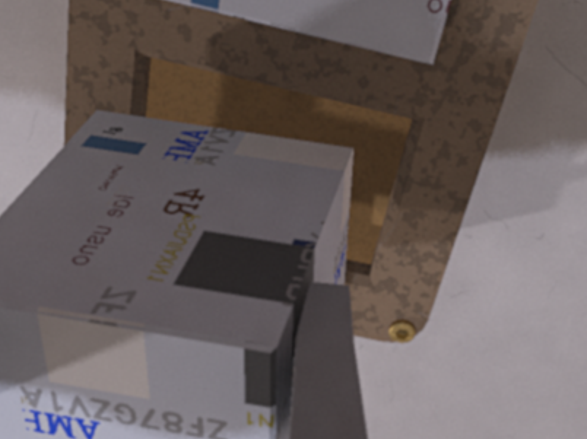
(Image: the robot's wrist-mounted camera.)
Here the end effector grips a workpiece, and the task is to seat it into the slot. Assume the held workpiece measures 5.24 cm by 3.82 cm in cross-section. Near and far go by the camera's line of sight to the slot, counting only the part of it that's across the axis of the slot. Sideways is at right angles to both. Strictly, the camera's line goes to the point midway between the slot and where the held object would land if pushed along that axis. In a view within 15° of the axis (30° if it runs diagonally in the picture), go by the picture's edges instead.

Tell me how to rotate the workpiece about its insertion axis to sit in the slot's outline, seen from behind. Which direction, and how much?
Clockwise, 8.6 degrees
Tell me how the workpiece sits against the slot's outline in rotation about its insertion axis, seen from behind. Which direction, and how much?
Counterclockwise, 8.6 degrees
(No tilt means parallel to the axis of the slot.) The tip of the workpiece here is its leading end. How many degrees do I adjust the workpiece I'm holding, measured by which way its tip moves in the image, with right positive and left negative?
-5.8°
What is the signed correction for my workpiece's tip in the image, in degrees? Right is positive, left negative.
-5.8°
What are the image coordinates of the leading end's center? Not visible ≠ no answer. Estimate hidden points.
x=226, y=207
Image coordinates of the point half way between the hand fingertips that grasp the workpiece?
x=150, y=324
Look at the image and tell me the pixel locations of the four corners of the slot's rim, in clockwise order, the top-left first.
x=143, y=60, x=414, y=123, x=369, y=281, x=129, y=228
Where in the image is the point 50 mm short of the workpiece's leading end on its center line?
x=139, y=363
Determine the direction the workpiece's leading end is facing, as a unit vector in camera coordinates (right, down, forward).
[0.15, -0.57, 0.80]
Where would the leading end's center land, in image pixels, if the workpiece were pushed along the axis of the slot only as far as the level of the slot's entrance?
x=239, y=171
